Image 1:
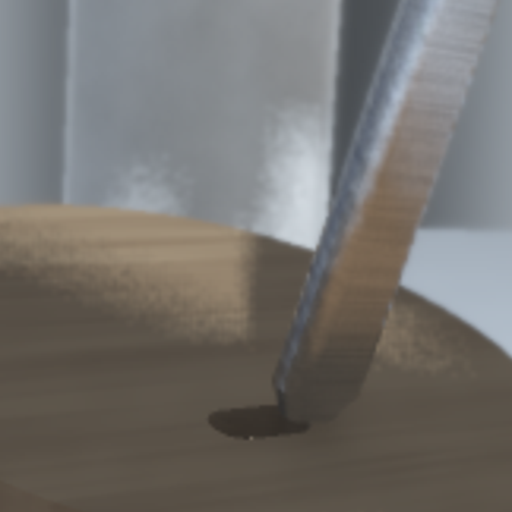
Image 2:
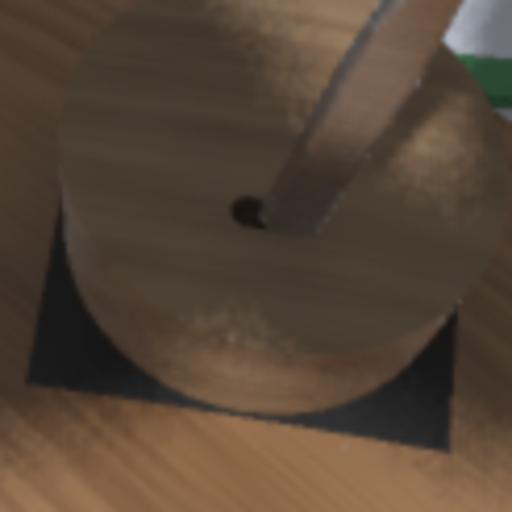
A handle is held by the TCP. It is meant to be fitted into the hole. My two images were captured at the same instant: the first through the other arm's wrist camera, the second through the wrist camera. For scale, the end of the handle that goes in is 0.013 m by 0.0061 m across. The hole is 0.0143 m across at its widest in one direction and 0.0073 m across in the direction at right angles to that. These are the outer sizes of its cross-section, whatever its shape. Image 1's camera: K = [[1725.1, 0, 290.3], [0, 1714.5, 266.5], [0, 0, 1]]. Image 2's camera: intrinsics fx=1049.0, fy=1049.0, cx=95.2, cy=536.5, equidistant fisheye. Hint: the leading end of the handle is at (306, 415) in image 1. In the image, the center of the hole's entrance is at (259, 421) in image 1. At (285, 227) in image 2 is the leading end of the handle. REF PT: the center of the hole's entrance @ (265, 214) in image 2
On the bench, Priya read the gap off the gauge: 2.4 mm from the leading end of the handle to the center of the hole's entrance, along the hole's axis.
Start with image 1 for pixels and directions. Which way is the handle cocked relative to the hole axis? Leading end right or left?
Left
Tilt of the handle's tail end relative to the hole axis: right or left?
Right
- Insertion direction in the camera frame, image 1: [-0.22, 0.91, 0.35]
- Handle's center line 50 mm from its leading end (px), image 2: (365, 95)
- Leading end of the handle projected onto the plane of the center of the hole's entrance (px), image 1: (302, 431)
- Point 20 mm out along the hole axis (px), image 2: (280, 166)
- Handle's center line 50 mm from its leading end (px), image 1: (439, 32)
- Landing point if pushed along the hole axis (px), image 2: (283, 232)
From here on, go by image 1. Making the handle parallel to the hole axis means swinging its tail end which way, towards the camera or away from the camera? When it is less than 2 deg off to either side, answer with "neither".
Towards
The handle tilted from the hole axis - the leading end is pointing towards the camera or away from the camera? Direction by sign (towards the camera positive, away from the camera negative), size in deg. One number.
4
